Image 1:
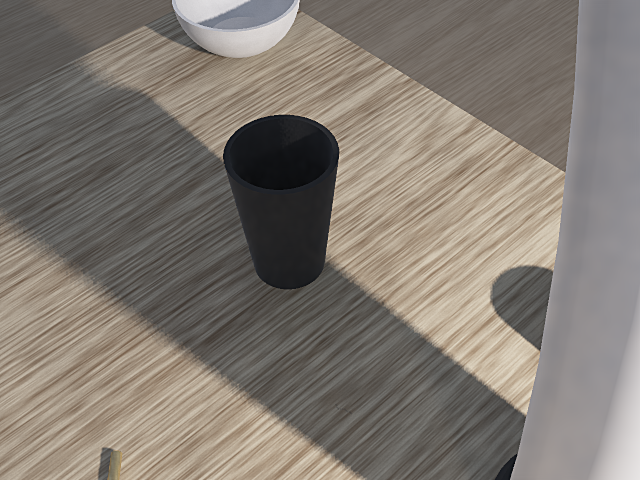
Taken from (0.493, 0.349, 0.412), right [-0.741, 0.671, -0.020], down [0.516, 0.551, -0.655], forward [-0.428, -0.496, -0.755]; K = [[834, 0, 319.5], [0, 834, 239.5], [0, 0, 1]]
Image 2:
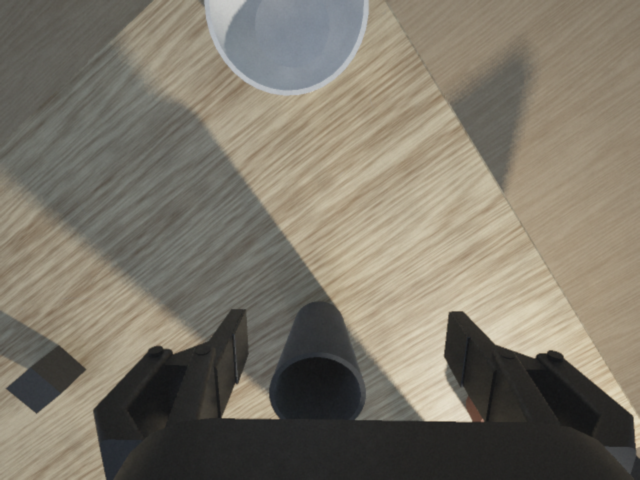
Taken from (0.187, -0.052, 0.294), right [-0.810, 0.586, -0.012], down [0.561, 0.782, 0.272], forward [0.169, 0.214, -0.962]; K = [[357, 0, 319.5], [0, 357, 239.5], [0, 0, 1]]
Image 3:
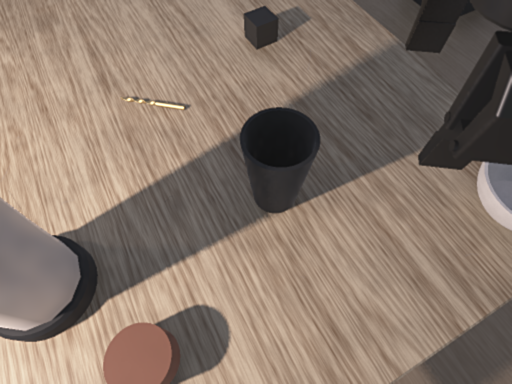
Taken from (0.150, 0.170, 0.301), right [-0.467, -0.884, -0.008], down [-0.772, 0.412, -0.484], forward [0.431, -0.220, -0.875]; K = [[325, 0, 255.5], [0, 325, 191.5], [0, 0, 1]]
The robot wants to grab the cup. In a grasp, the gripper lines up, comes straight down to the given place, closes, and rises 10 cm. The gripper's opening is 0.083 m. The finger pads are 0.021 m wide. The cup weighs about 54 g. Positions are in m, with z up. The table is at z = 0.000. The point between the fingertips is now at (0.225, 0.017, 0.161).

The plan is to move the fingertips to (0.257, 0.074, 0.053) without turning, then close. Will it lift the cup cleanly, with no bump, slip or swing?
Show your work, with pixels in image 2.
Open fingertips: (292, 334) and (401, 335)
Their height above the table: 0.053 m
Way in: a finger hits the cup at (286, 361).
Answer: No
